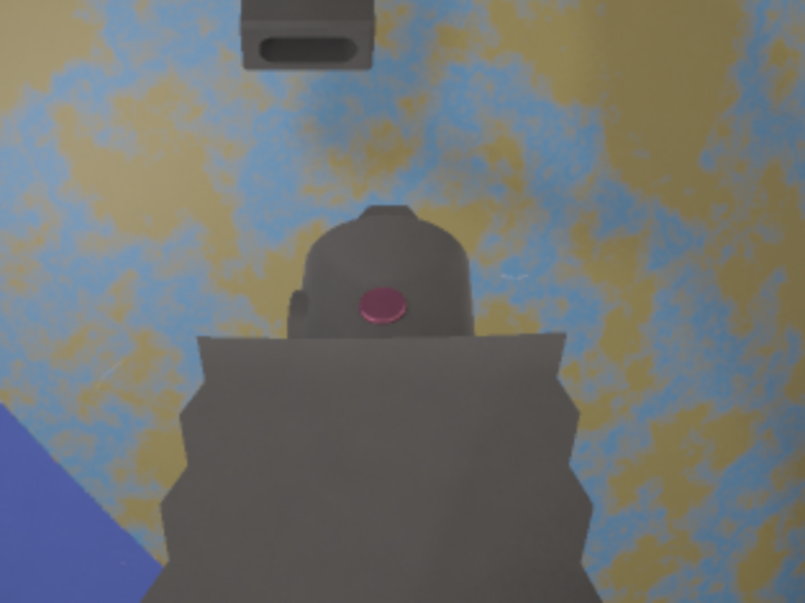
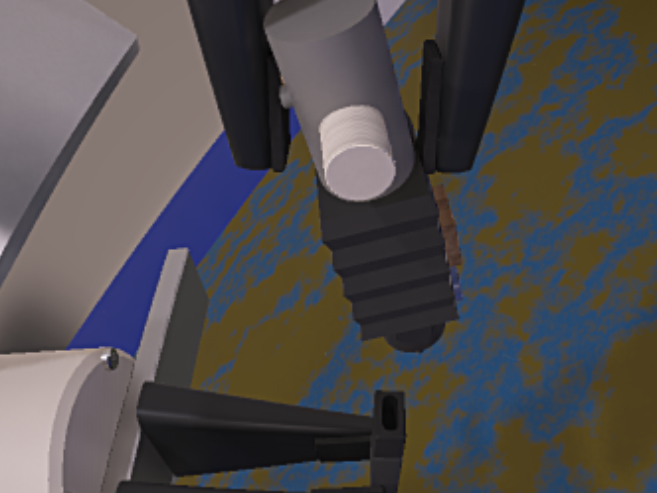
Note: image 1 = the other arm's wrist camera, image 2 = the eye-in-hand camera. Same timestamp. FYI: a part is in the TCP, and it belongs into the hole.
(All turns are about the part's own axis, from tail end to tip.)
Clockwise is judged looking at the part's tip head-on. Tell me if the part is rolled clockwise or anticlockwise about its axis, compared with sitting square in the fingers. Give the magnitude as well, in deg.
6° clockwise

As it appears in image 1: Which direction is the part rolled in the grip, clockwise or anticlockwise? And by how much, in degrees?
6° anticlockwise

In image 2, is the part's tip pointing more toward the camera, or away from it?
away
